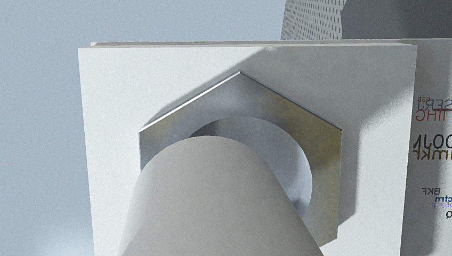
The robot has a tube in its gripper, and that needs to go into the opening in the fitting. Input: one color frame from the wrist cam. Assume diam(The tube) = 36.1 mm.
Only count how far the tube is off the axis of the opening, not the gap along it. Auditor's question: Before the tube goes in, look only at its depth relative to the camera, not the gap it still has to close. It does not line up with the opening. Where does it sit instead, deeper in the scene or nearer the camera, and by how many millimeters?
Nearer the camera, 1.2 mm
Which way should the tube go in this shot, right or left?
It should go right.
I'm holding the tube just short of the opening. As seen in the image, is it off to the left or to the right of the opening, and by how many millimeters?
To the left, 8.3 mm
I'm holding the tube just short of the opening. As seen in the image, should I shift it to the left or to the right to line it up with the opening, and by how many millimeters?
To the right, 8.3 mm
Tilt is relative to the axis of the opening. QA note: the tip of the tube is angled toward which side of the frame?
Left
